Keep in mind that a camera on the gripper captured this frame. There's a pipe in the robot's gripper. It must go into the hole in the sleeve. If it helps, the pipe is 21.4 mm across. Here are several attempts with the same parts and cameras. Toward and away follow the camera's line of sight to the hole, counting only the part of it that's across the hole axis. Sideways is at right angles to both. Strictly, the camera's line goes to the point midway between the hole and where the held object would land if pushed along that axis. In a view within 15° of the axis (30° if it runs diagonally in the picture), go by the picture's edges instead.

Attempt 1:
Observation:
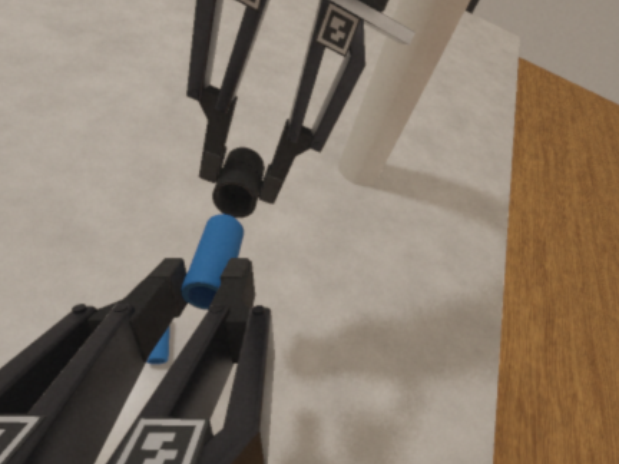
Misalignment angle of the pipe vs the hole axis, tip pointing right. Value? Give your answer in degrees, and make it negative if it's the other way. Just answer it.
0

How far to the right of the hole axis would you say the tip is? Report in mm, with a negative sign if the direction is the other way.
0.0

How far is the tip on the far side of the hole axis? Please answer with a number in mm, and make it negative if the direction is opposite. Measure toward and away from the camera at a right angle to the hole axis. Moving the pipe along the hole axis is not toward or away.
0.0

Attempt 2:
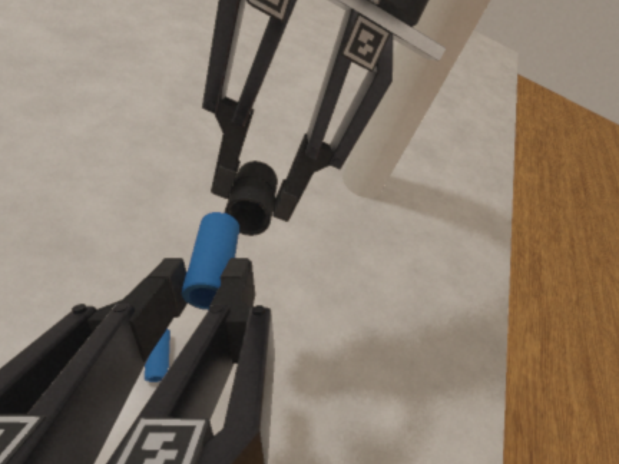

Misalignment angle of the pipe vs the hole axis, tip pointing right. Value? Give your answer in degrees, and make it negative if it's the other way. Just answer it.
-5

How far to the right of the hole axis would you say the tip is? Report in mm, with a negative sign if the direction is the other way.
-13.0

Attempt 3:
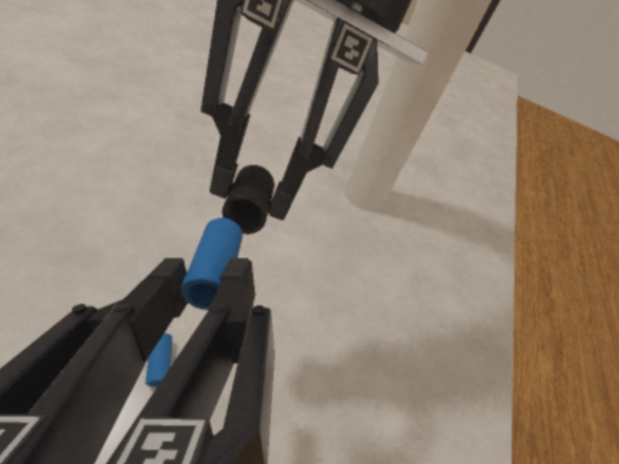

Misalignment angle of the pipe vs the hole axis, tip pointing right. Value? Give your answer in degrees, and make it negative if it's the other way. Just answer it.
-2

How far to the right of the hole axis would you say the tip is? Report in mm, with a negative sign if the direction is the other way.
-7.2

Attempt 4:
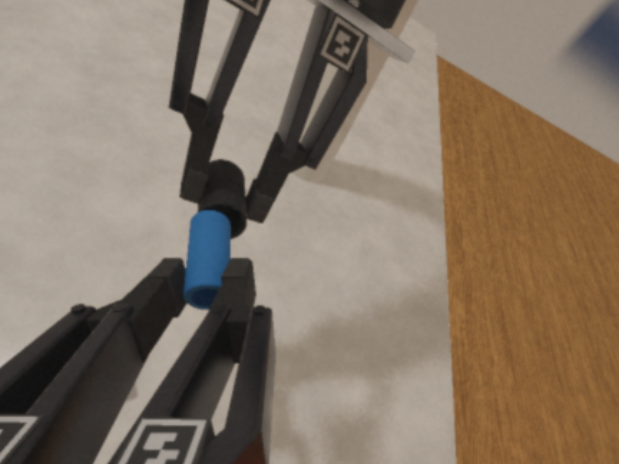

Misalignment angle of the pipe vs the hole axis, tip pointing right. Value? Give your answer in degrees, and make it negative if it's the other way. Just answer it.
0

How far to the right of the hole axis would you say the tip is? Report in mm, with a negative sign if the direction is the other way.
-6.3
